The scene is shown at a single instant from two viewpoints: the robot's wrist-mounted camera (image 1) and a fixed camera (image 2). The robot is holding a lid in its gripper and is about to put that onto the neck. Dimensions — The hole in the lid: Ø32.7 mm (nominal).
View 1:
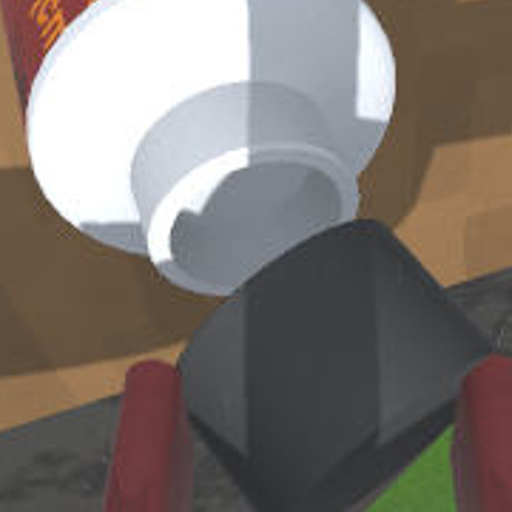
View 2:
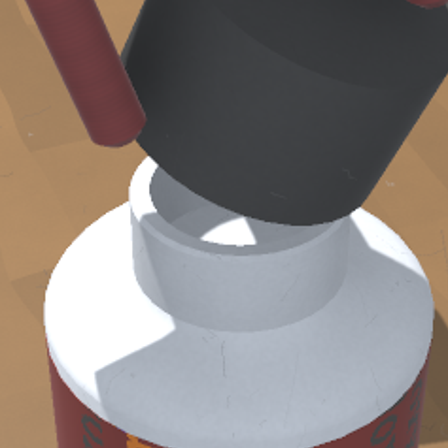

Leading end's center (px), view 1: [282, 315]
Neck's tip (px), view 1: [257, 227]
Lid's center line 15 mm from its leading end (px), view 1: [351, 399]
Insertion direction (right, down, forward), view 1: [-0.29, -0.76, 0.58]
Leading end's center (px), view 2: [247, 122]
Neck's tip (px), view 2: [241, 187]
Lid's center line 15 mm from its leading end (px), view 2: [293, 37]
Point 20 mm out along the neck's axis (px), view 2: [242, 66]
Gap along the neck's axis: 13 mm
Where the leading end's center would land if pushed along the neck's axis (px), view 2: [246, 202]
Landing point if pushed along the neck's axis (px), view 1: [256, 244]

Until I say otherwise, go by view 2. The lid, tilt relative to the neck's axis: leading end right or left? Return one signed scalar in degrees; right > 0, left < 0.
-22.3

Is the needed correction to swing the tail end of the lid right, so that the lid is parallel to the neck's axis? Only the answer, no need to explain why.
No

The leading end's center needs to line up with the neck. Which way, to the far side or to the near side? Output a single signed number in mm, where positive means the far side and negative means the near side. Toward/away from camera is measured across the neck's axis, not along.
3

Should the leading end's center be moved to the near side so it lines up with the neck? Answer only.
No

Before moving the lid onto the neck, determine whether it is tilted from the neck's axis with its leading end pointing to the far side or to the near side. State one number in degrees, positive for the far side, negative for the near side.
3.8

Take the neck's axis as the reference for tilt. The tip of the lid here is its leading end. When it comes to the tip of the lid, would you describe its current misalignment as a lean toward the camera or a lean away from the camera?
Away

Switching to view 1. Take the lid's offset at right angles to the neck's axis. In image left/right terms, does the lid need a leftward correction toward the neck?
No

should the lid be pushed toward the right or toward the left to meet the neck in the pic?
toward the right
